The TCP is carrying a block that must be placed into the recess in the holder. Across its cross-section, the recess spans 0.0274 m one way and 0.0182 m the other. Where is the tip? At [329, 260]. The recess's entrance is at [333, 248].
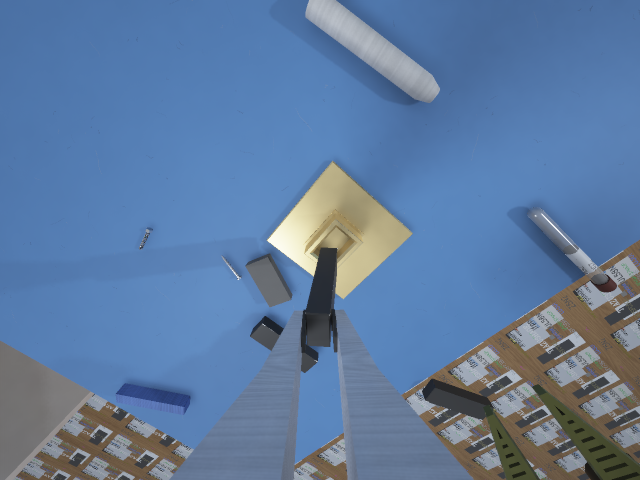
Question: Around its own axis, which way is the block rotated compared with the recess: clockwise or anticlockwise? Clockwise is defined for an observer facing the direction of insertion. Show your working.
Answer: Across its tip, its midline runs from [321, 260] to [336, 260]
Matched to the recess, that would run from [323, 255] to [334, 264]
So it's rolled about 41° anticlockwise
Answer: Anticlockwise
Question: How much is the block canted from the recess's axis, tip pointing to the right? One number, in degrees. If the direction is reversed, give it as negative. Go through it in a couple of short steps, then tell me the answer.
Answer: Tip at [329, 260]
50 mm back along its center line: [322, 305]
If it were straight, that would be at [328, 300]
The difference has a component of 6.2 px to the left
At about 1.85 px/mm, that's 6.2 / 1.85 = 3.4 mm
Its rear end leans asin(3.4 / 50) = 4° that way, so its tip points to the right
Answer: +4
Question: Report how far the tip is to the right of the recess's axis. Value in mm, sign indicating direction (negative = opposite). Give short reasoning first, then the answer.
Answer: Tip at [329, 260], recess at [333, 248]
Gap along the axis ≈ 14.1 mm
Pushed straight in, it lands at [329, 252]
Its miss has a component of 3.9 px to the left
Scale that way ≈ 1.3 px/mm
Offset = 3.9 / 1.3 = 3.0 mm
Answer: -3.0
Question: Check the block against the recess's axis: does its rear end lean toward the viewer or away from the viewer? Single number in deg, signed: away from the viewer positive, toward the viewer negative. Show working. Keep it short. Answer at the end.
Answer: Tip at [329, 260]
50 mm back along its center line: [322, 305]
If it were straight, that would be at [328, 300]
The difference has a component of 5.3 px away from the viewer
At about 1.57 px/mm, that's 5.3 / 1.57 = 3.4 mm
Its rear end leans asin(3.4 / 50) = 4° that way, so its tip points toward the viewer
Answer: +4
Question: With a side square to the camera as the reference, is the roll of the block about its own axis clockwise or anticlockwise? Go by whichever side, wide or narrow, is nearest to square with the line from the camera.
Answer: Anticlockwise
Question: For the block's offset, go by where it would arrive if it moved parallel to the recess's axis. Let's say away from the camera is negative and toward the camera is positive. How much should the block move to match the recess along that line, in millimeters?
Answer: +3.6 mm
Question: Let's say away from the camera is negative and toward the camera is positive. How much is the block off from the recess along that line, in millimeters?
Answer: -3.6 mm
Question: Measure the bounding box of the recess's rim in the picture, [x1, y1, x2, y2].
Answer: [312, 227, 354, 267]
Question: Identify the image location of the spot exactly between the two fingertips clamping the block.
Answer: [319, 316]
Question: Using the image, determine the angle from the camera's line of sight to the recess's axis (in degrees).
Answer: 23°
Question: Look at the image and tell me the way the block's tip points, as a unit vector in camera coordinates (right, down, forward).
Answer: [0.11, -0.42, 0.90]
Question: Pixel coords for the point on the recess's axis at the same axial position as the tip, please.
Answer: [333, 255]
